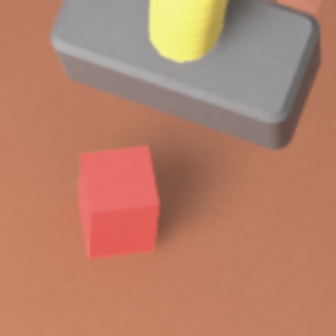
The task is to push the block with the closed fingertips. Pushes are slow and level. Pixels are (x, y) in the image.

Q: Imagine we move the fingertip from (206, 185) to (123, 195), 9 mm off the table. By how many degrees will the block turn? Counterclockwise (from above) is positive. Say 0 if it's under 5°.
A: 48
